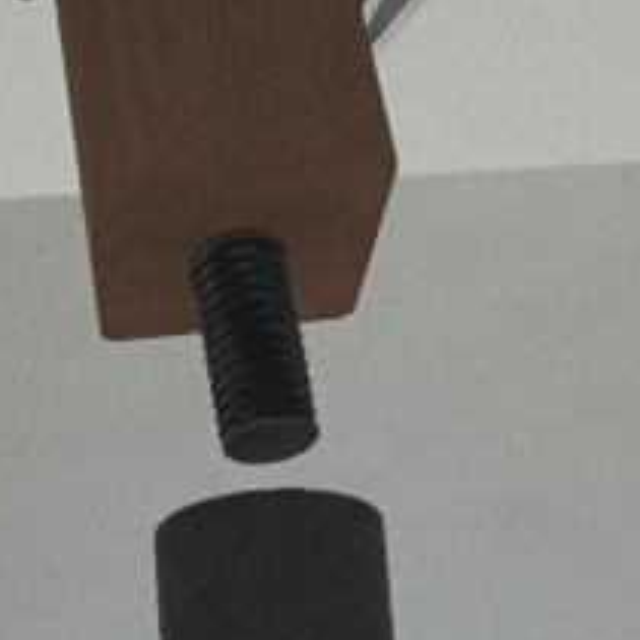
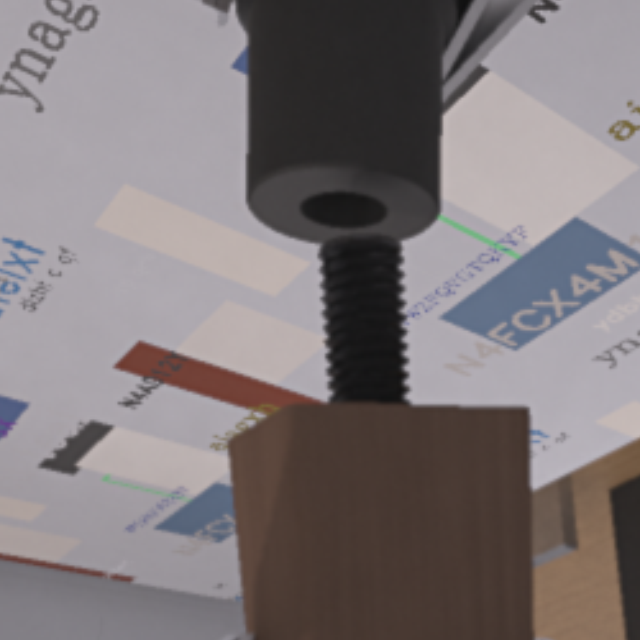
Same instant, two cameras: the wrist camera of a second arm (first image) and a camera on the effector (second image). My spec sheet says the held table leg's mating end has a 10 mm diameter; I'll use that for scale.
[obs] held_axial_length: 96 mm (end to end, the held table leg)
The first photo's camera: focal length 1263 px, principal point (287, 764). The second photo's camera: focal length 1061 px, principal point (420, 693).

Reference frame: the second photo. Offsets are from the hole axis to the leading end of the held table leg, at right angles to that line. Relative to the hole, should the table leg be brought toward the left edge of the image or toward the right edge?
It should be brought toward the left edge.

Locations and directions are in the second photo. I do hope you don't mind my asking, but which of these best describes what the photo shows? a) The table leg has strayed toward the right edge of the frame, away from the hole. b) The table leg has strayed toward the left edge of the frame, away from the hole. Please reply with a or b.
a

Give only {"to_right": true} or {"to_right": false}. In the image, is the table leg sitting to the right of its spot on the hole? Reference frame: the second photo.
{"to_right": true}

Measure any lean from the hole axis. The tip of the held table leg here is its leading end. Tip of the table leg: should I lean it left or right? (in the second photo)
Right.

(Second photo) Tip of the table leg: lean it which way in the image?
Right

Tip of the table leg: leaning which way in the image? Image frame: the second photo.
Left

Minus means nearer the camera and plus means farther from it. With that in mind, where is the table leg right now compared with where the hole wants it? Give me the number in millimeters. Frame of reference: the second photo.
-6 mm

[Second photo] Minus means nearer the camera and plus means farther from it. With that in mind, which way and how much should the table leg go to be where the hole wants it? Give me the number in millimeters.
+6 mm

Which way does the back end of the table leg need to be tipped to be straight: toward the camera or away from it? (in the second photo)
The back end needs to be tipped toward the camera.
